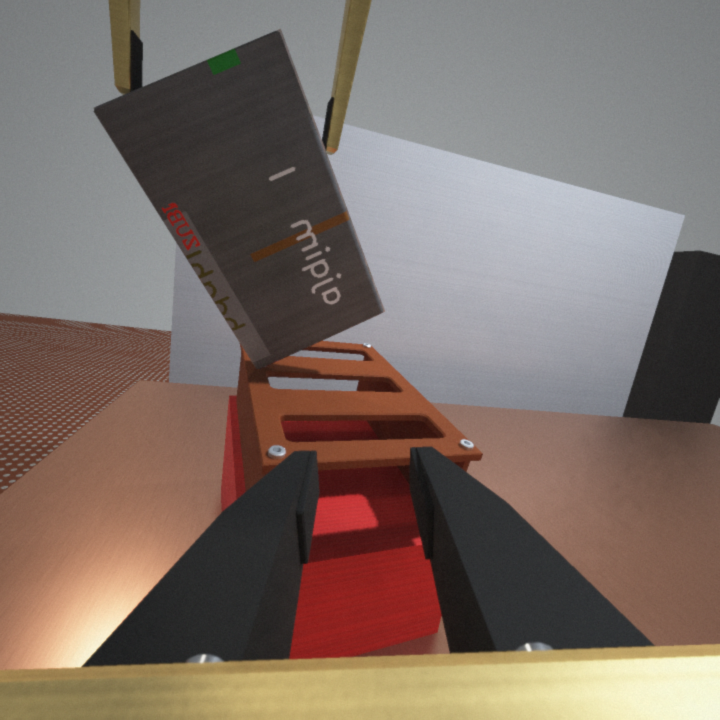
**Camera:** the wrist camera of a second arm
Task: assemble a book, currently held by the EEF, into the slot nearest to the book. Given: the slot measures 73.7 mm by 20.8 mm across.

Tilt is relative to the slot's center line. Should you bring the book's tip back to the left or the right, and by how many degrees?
The left, 32°
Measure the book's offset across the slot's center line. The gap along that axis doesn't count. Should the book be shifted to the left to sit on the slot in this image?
No
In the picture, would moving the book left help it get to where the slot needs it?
No
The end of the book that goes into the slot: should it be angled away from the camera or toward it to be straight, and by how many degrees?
Toward the camera, 13°
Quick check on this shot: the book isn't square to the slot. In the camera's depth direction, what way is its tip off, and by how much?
Away from the camera, 13°
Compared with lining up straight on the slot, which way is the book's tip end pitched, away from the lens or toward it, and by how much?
Away from the lens, 13°
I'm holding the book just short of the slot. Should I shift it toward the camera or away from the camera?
I should shift it toward the camera.
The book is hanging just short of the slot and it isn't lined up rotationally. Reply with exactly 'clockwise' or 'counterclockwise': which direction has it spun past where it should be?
clockwise
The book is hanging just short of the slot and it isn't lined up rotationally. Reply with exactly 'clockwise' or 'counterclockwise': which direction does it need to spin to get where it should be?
counterclockwise
